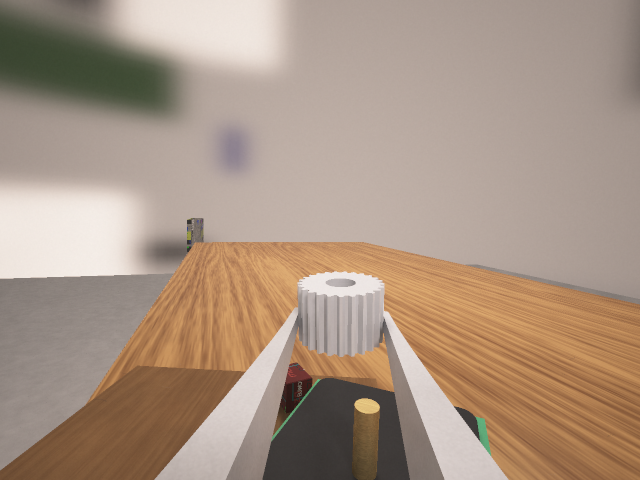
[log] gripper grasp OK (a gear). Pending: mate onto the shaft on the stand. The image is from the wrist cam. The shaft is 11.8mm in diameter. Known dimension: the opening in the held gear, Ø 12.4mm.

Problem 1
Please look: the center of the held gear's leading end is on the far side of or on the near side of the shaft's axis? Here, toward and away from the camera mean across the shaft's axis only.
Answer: near side

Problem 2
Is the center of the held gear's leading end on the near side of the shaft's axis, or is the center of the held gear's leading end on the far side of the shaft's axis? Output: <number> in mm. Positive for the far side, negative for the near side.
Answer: -16

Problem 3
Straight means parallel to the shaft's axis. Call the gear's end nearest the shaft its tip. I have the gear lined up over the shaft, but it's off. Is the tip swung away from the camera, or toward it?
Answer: Away from the camera.

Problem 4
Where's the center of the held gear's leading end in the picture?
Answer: (340, 335)

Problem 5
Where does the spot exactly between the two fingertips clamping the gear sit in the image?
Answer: (340, 313)

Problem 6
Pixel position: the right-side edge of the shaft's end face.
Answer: (379, 407)

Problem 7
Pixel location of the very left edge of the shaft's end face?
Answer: (354, 404)

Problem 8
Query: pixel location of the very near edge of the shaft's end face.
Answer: (367, 413)

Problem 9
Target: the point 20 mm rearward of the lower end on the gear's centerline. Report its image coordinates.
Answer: (340, 288)

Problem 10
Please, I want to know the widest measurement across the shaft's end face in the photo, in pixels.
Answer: 25 px

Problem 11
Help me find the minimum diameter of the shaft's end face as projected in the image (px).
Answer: 15 px

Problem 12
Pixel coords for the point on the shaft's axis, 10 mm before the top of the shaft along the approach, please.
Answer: (367, 385)

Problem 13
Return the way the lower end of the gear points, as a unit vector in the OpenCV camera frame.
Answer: [0.01, 0.99, 0.16]

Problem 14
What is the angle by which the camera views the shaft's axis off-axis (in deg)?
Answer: 58°

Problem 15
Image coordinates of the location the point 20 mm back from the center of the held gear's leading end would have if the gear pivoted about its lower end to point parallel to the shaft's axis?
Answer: (342, 288)

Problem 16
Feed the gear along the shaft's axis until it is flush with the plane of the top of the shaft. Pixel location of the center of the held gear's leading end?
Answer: (337, 425)
